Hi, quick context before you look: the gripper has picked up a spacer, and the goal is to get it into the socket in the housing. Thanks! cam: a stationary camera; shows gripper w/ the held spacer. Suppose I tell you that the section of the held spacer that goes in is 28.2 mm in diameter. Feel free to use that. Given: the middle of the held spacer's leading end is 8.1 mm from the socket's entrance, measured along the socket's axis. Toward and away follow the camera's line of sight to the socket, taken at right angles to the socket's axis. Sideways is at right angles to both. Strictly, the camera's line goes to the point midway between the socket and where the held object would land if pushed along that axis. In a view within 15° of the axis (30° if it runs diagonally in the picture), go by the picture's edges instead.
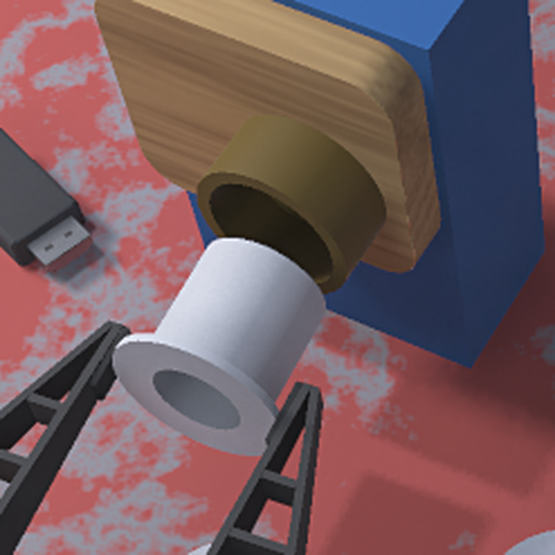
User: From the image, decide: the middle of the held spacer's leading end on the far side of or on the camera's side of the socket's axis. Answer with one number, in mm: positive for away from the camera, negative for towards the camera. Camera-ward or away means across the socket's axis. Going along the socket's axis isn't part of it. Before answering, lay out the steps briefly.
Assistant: Leading end at [265, 282], socket at [271, 235]
Gap along the axis ≈ 8.1 mm
Pushed straight in, it lands at [285, 255]
Its miss has a component of 7.9 px away from the camera
Scale that way ≈ 2.14 px/mm
Offset = 7.9 / 2.14 = 3.7 mm
Final answer: 3.7
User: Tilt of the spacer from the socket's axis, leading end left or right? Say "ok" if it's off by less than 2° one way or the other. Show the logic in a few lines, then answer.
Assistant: Leading end at [265, 282]
30 mm back along its center line: [200, 394]
If it were straight, that would be at [189, 389]
The difference has a component of 11.0 px right
At about 4.97 px/mm, that's 11.0 / 4.97 = 2.2 mm
Its back end leans asin(2.2 / 30) = 4° that way, so its leading end points left
Final answer: Left
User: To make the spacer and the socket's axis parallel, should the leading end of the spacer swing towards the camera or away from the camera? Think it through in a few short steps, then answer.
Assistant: If it were straight, the spacer would be seen about 64° from end-on
It's seen about 62° from end-on
Its back end leans 64 - 62 = 2° towards the camera, so its leading end points away from the camera
Final answer: Towards
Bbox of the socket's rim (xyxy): [209, 183, 333, 283]
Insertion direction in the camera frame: [0.45, -0.78, 0.44]
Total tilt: 5°
